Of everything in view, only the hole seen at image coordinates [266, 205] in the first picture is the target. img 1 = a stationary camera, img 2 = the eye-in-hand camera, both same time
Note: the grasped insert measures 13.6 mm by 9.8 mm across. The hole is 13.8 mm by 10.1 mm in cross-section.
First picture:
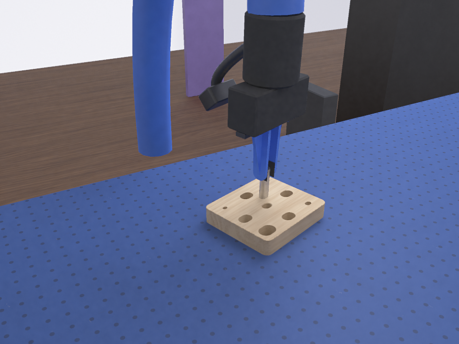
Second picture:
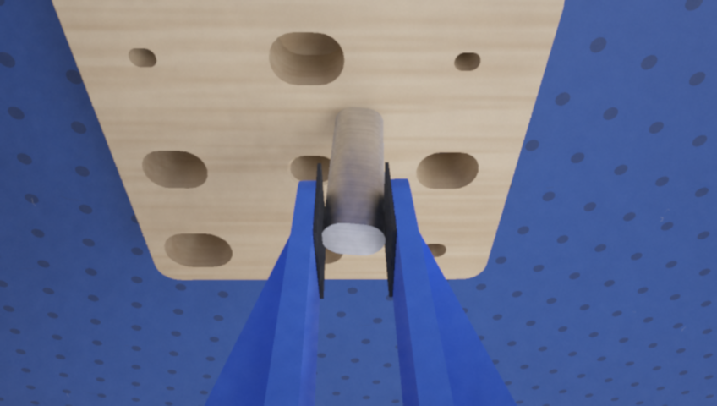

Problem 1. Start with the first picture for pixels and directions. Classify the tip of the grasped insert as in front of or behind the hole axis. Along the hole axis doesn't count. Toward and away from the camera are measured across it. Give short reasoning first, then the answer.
The first picture: tip at [263, 196], hole at [266, 205]
The second picture: tip at [359, 122], hole at [312, 170]
Let g be the gap along the axis, d the offset away from the first picture's camera, and s the offset to the right in the first picture
s ≈ -4.8 mm
In the first picture it looks 12.1 mm out along the axis: 0.84 g + 0.54 d = 12.1
In the second picture it looks -14.6 mm out along the axis: 0.59 g - 0.57 d + 0.57 s = -14.6
Solving: g = 0.6 mm, d = 21.5 mm
So: behind
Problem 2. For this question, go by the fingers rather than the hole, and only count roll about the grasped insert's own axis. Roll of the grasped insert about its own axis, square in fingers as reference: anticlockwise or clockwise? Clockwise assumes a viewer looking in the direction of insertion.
clockwise
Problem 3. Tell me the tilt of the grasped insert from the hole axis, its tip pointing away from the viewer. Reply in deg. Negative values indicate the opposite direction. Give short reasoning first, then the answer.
If it were straight, the grasped insert would be seen about 59° from end-on
It's seen about 54° from end-on
Its rear end leans 59 - 54 = 5° toward the viewer, so its tip points away from the viewer
So: 5
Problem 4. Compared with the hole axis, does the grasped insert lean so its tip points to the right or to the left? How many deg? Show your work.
Tip at [263, 196]
20 mm back along its center line: [264, 183]
If it were straight, that would be at [264, 183]
The difference has a component of 0.3 px to the right
At about 0.77 px/mm, that's 0.3 / 0.77 = 0.4 mm
Its rear end leans asin(0.4 / 20) = 1° that way, so its tip points to the left
So: 1 deg left
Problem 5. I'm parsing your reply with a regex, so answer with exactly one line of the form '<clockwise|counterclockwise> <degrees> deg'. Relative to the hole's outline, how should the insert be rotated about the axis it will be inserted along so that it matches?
counterclockwise 4 deg
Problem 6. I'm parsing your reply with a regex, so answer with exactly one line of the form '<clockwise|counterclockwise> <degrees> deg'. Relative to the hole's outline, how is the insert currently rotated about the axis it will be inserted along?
clockwise 4 deg
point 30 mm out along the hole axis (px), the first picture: [267, 185]
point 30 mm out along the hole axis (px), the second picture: [306, 240]
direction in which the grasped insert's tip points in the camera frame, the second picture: [0.03, -0.69, 0.72]
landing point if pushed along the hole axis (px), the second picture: [359, 121]
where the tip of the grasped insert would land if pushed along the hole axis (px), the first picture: [263, 196]
